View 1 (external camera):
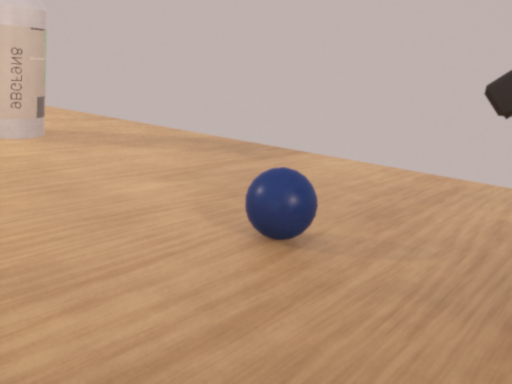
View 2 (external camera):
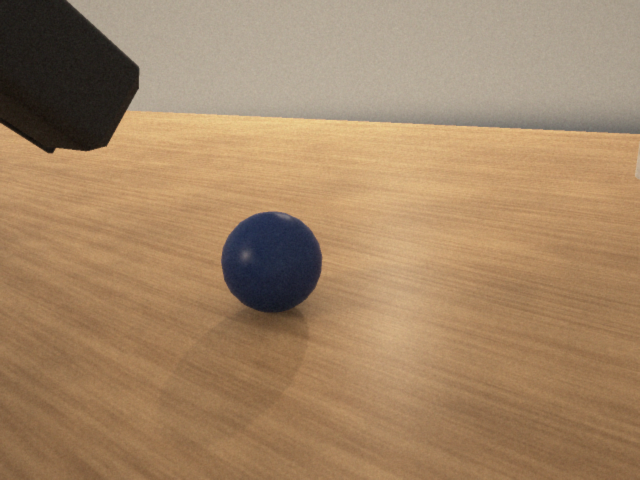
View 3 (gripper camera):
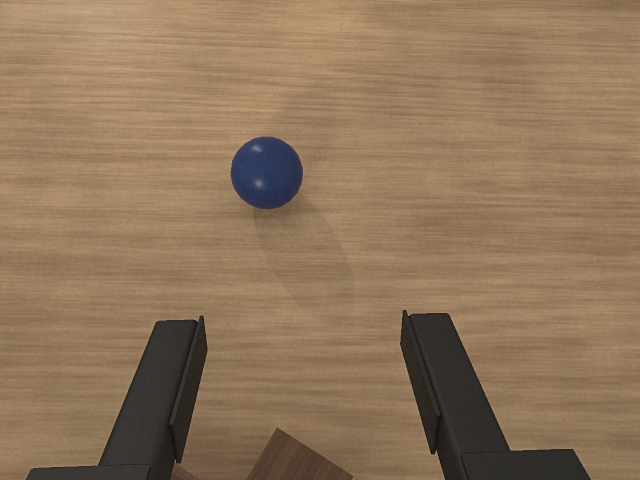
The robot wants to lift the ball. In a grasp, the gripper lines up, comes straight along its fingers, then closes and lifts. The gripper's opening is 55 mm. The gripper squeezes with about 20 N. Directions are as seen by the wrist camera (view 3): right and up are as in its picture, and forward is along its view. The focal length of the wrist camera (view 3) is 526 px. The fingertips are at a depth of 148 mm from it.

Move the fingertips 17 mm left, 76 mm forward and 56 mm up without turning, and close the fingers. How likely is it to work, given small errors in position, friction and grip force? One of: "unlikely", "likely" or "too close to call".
likely
